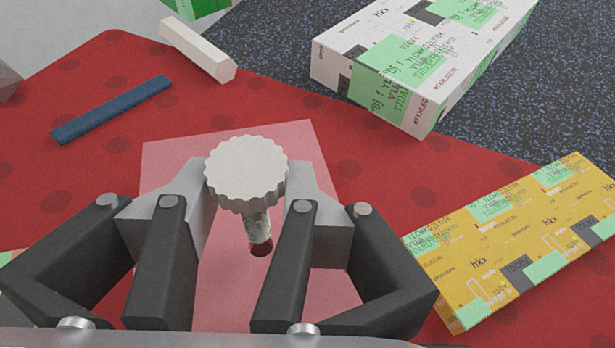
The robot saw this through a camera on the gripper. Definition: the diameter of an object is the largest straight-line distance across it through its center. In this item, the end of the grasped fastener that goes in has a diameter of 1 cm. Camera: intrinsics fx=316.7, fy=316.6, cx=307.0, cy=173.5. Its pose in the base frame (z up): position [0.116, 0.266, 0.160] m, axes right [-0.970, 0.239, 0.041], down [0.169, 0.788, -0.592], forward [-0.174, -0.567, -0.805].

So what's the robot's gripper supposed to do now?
It's lined up and straight, so guide it straight in.
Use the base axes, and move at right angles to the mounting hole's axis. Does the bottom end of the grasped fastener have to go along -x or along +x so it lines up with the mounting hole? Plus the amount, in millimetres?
0 mm
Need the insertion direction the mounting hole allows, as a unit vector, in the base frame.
[0.00, 0.00, -1.00]
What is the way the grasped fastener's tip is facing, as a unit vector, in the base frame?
[0.00, 0.00, -1.00]
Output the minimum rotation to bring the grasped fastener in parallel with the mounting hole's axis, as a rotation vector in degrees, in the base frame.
[0, 0, 0]
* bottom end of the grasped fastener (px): [258, 232]
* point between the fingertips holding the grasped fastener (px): [252, 180]
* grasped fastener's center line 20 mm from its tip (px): [254, 207]
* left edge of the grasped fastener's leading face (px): [246, 235]
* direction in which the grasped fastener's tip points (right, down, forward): [-0.04, 0.59, 0.80]
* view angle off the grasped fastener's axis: 27°
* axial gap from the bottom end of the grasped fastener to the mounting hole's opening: 12 mm
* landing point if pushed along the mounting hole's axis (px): [260, 245]
